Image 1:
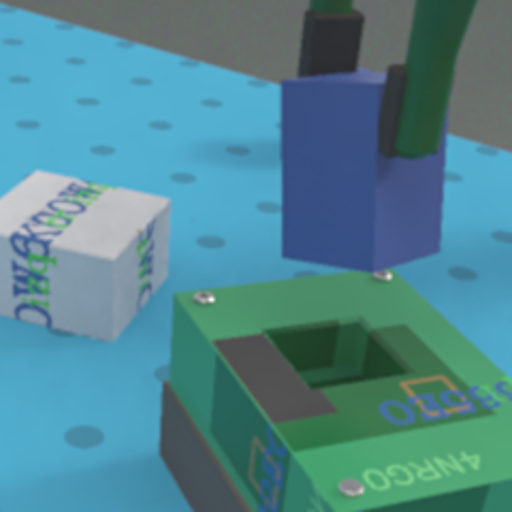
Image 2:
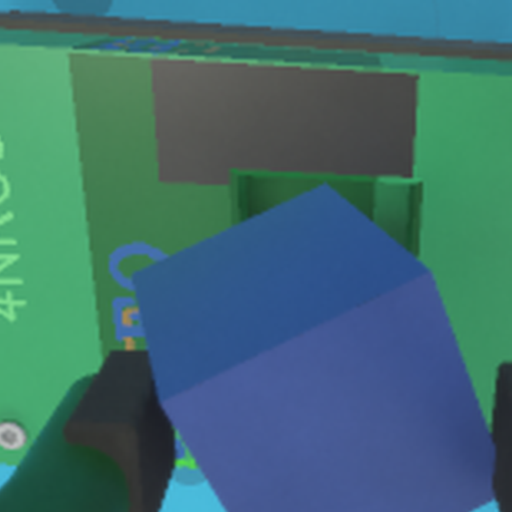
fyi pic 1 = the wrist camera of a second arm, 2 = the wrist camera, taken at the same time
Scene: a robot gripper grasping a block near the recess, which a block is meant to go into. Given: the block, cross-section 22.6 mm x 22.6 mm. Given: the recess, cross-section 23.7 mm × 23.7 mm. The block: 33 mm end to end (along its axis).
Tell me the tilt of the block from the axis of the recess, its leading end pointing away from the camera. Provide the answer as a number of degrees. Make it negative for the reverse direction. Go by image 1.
-13
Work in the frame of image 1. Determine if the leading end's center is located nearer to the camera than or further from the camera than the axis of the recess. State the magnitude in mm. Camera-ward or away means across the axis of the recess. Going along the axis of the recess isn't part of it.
nearer, 5.4 mm
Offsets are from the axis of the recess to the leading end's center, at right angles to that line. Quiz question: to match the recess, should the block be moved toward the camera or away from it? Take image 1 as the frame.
Away from it
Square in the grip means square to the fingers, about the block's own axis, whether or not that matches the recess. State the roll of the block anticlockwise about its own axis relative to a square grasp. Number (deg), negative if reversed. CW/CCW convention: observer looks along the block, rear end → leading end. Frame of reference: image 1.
24
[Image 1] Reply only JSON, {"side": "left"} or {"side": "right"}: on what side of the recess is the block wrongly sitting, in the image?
{"side": "right"}
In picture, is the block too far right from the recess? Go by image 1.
Yes
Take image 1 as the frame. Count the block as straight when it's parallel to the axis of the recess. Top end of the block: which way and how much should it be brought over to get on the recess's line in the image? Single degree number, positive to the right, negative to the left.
8°
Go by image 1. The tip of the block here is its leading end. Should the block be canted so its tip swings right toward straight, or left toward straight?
Left
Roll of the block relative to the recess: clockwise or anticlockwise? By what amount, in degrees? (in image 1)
anticlockwise, 24°
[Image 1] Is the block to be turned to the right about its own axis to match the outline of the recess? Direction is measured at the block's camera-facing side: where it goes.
no
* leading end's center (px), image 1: (361, 255)
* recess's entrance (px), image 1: (337, 350)
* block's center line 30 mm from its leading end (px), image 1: (365, 94)
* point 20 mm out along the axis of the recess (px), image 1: (351, 267)
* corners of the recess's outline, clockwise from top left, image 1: (266, 331), (359, 318), (410, 371), (312, 387)
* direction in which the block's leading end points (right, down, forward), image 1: [0.03, 0.89, 0.45]
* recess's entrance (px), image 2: (326, 268)
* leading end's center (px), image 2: (273, 319)
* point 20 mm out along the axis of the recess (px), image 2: (323, 316)
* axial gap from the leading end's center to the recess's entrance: 25.5 mm
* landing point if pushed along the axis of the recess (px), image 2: (286, 256)
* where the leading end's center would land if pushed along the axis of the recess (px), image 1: (342, 364)
